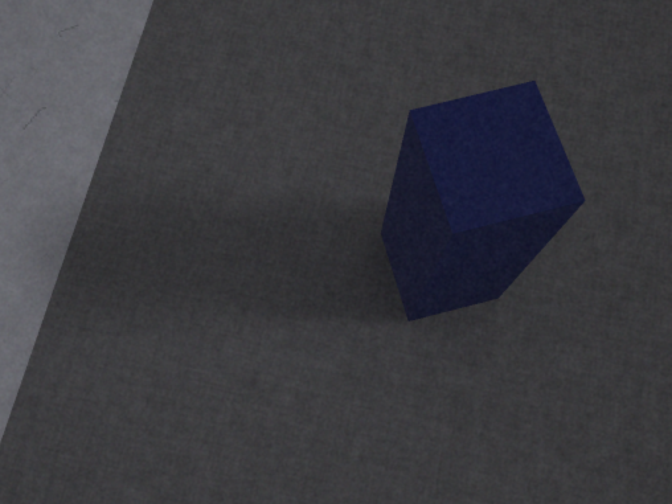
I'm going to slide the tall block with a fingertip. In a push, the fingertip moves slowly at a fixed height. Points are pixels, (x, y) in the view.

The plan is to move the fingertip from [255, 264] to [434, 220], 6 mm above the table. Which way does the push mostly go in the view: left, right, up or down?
right

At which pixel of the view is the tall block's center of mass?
[461, 220]

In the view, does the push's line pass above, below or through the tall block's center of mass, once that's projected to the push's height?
Above it

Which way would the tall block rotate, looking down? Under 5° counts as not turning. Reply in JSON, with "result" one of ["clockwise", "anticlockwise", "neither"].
{"result": "clockwise"}
